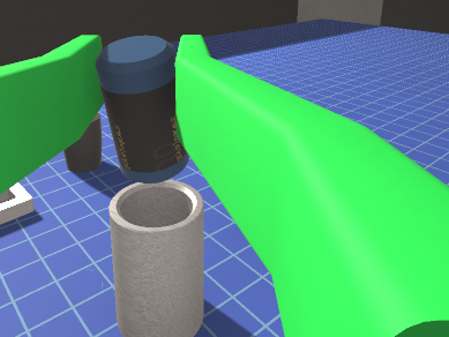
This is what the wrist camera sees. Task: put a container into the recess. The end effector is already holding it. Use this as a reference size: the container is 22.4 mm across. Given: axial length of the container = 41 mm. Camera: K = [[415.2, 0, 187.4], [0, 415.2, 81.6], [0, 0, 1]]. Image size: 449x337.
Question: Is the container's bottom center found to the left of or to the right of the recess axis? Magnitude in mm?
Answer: 0 mm
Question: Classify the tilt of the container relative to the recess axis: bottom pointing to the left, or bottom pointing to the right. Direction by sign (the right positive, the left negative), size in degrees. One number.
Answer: +7
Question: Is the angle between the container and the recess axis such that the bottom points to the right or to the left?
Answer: right
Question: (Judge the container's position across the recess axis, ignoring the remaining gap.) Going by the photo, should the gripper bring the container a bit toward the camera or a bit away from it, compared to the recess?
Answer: A bit away from the camera, 7 mm.
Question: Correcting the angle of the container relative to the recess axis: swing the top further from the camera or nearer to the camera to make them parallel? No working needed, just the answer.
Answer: further
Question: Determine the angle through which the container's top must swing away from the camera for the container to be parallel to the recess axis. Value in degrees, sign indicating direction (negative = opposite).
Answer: +11
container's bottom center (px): [155, 164]
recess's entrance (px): [156, 202]
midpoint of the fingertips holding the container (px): [142, 70]
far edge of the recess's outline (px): [156, 183]
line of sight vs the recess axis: 57°
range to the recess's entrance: 15.3 cm
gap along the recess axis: 19 mm
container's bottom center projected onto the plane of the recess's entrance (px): [157, 214]
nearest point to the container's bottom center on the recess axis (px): [155, 154]
